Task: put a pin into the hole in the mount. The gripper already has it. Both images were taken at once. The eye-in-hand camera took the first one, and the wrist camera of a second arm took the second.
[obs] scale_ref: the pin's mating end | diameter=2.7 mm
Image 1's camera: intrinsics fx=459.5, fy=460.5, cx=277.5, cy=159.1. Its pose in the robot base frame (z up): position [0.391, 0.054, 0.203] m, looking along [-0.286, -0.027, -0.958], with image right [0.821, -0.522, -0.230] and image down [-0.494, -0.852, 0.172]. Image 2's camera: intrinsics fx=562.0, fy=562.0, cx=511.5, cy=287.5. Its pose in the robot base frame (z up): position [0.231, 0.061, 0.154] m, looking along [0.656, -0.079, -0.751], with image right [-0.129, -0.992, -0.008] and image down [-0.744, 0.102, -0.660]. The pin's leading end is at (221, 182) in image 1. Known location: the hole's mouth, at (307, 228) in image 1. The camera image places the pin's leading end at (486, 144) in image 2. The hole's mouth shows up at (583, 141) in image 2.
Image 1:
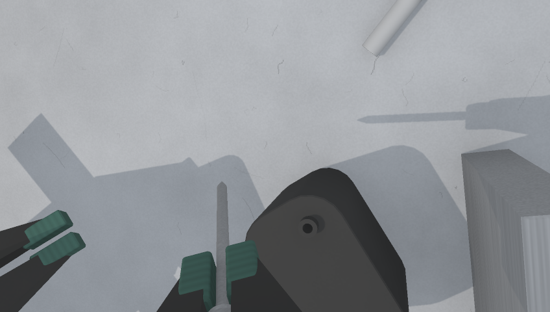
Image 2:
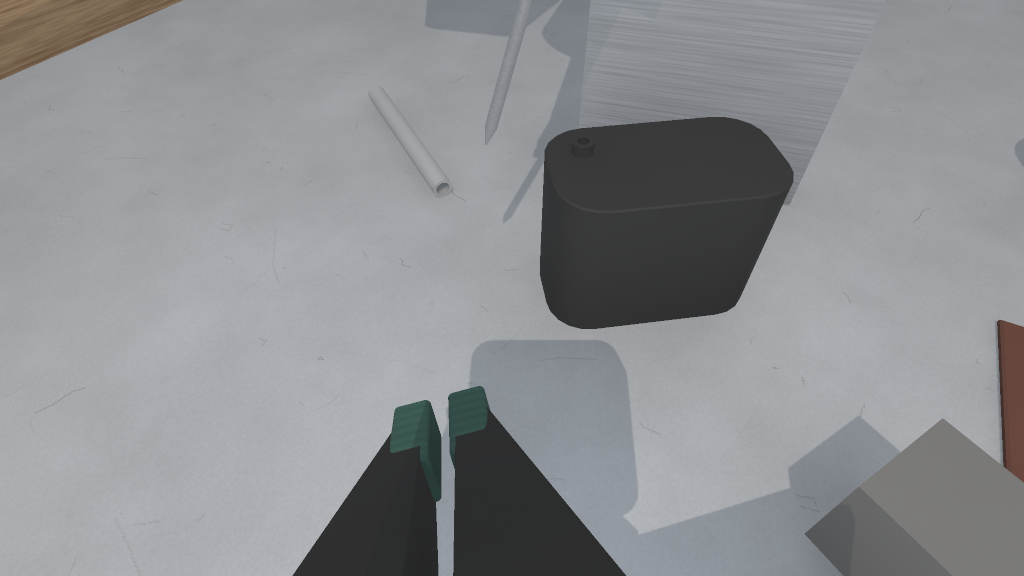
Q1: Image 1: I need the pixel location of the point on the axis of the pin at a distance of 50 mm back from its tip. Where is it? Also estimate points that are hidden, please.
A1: (223, 284)
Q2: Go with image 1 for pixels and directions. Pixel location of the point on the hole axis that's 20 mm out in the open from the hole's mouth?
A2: (294, 252)
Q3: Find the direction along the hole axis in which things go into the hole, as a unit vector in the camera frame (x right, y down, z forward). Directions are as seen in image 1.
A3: [0.23, -0.17, 0.96]
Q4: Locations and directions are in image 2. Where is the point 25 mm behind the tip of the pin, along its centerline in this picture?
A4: (518, 27)
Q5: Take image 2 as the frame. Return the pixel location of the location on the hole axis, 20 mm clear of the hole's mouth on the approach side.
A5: (591, 64)
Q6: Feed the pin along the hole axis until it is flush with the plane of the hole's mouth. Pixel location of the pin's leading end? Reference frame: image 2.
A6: (487, 178)
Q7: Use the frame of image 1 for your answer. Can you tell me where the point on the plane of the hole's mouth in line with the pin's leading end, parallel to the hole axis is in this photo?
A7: (232, 175)
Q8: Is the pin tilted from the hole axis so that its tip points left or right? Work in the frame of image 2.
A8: Left
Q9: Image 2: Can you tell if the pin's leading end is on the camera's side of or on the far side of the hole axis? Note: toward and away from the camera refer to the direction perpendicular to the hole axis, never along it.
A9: Camera's side
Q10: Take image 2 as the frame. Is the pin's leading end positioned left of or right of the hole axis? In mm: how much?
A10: Left, 22.9 mm
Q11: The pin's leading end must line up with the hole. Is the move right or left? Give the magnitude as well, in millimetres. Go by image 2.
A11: Right, 22.9 mm
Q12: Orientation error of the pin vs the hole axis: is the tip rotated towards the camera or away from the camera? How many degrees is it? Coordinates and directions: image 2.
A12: Towards, 15 deg
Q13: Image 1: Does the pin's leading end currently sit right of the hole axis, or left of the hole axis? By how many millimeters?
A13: Left, 23.5 mm
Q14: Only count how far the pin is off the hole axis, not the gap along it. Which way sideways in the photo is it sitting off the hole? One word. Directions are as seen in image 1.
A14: left
